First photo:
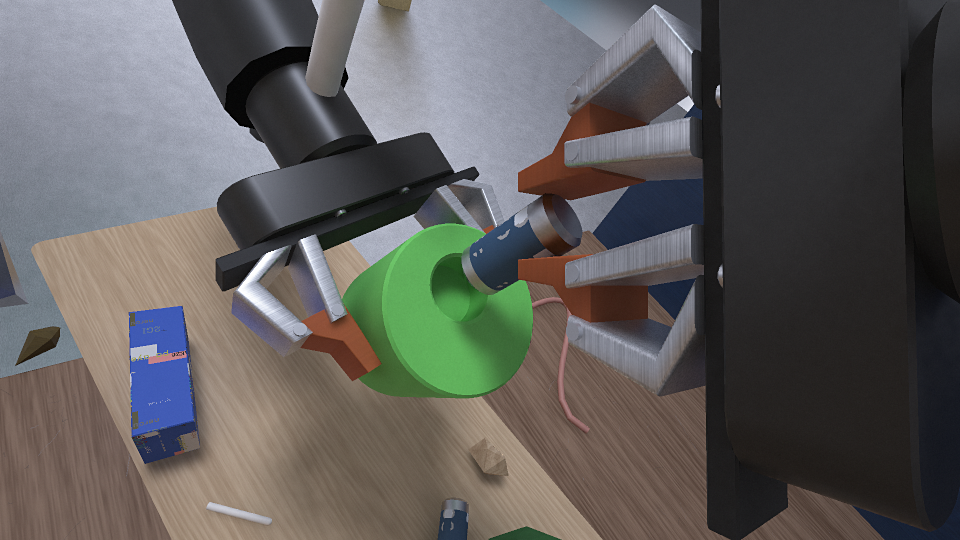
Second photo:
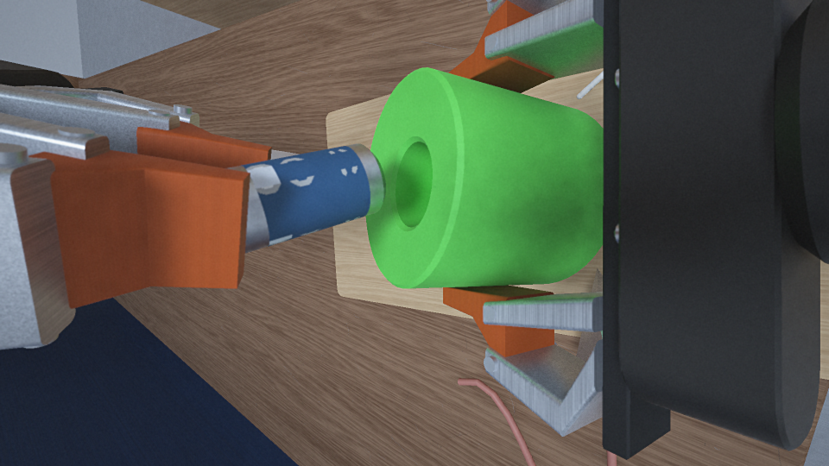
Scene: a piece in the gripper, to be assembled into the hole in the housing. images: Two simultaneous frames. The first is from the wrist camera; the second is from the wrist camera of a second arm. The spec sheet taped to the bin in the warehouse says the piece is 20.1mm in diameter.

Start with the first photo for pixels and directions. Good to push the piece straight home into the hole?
Not yet. Swing the piece's back end 8° down in the image and 19° toward the camera, pivoting on its leading end. Shift the piece 3.2 mm down in the image. Then guide it straight in.
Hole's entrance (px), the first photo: [462, 288]
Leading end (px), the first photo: [477, 273]
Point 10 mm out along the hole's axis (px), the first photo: [476, 282]
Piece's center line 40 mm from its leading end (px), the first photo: [565, 217]
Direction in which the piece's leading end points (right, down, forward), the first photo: [-0.69, 0.44, 0.57]
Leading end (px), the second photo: [370, 177]
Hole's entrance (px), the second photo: [408, 184]
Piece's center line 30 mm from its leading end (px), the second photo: [265, 204]
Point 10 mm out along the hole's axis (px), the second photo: [379, 181]
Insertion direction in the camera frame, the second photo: [0.90, 0.03, 0.44]
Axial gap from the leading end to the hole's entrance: 13.8 mm
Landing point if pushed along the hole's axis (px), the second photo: [413, 182]
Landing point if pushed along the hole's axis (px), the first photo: [458, 281]

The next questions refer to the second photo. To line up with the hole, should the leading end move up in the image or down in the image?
Down

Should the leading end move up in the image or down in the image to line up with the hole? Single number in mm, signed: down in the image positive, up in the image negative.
+0.7

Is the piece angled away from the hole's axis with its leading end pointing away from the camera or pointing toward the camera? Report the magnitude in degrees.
Away, 10°

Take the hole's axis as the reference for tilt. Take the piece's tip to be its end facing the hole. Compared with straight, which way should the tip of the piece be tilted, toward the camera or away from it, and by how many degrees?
Toward the camera, 10°
